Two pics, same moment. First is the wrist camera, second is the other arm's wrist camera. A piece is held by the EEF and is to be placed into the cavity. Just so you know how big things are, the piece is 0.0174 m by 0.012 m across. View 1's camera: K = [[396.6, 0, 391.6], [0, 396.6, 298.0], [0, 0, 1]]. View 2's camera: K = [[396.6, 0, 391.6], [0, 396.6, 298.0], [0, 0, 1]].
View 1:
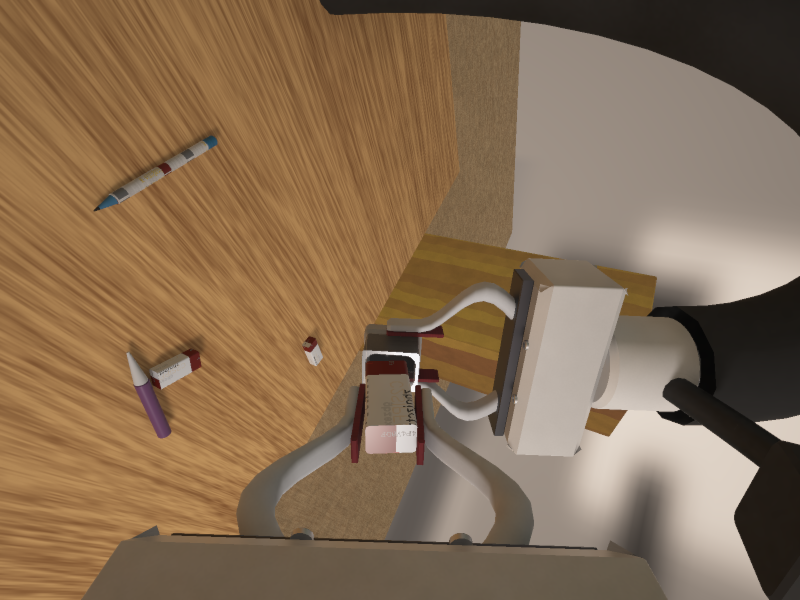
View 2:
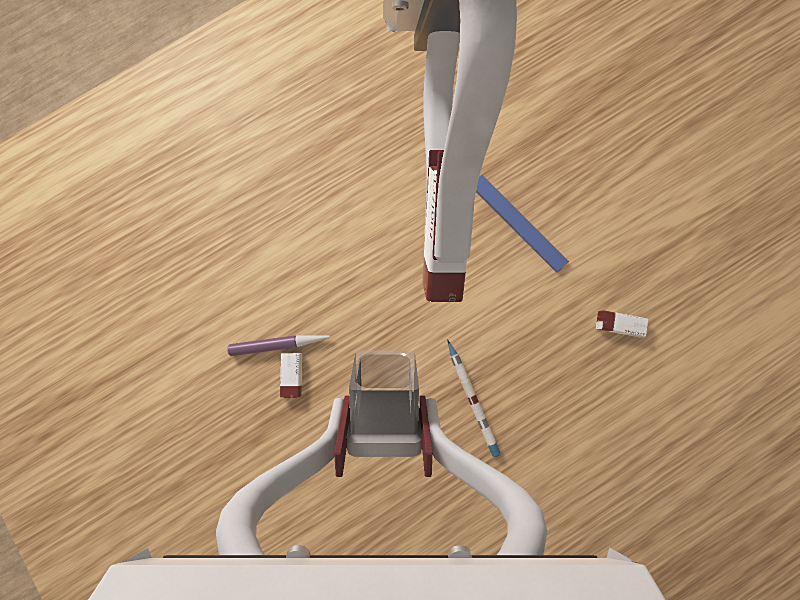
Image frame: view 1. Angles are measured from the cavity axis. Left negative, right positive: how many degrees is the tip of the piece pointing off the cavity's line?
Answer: -7°
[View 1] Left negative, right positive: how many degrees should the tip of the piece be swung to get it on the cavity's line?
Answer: 7°
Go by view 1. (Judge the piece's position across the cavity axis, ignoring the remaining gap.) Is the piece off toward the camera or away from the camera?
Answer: toward the camera
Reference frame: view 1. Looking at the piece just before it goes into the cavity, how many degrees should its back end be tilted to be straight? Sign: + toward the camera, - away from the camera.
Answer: -2°
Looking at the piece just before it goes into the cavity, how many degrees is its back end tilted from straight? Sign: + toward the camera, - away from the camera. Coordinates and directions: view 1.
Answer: +2°
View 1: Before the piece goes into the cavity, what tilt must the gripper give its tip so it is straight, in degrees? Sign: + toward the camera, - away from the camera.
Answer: +2°
